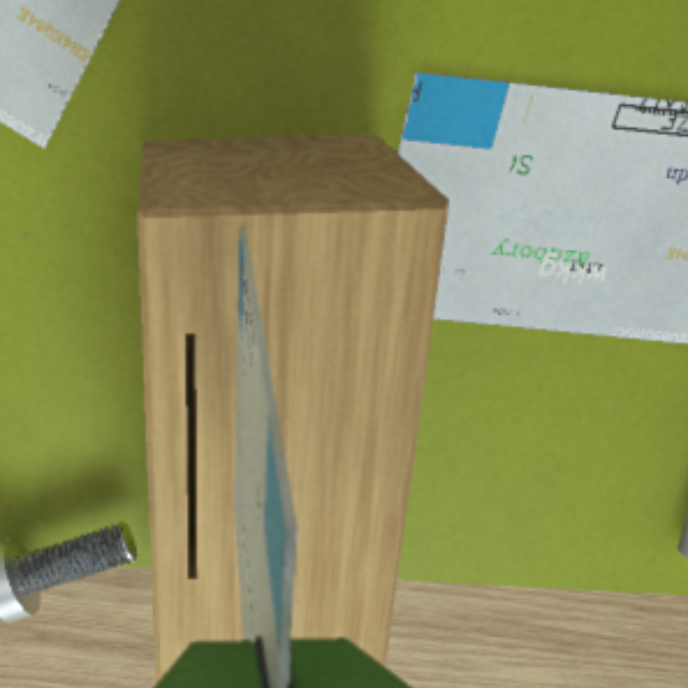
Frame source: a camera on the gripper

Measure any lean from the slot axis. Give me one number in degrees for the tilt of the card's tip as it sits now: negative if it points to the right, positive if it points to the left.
-2°
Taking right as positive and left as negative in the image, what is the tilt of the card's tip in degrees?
2°
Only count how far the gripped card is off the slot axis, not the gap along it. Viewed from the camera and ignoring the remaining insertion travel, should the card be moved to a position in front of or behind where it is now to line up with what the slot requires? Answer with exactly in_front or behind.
behind
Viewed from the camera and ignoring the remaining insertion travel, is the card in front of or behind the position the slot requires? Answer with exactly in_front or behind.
in_front
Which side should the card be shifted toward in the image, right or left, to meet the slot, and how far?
Left, 10.4 mm
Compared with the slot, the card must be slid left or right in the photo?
Left
